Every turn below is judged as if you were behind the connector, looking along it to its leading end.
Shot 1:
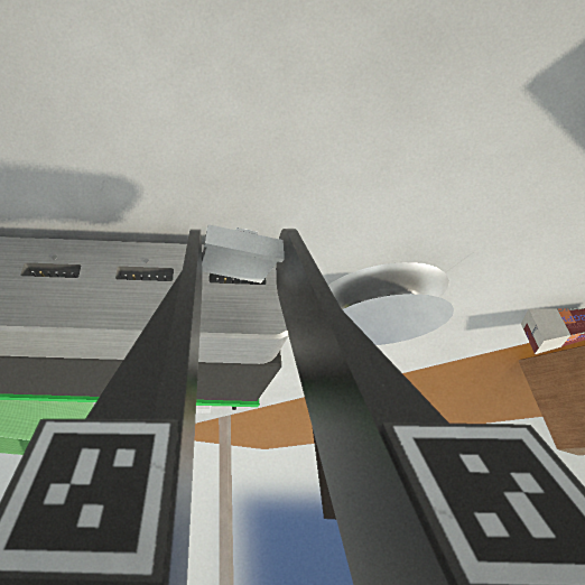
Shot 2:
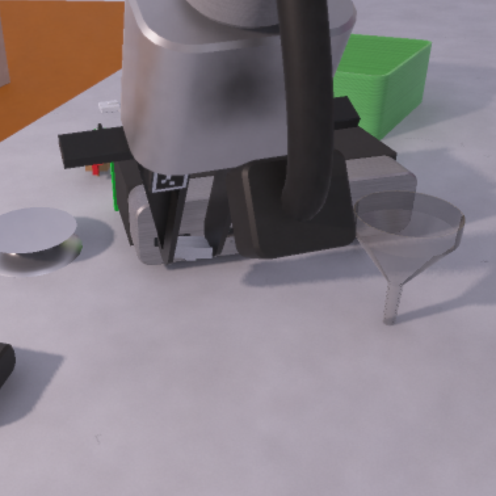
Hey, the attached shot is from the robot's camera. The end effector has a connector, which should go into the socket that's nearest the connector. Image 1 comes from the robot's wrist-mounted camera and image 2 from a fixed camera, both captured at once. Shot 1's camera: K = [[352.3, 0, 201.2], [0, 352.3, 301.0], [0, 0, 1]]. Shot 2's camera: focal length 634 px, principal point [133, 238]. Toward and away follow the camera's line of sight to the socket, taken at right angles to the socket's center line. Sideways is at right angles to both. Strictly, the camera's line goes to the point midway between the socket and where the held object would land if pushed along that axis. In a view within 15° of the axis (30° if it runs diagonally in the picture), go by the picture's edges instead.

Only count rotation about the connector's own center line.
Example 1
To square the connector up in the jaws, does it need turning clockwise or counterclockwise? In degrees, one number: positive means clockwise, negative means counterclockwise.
-8

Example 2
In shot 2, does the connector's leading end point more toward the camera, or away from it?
Away
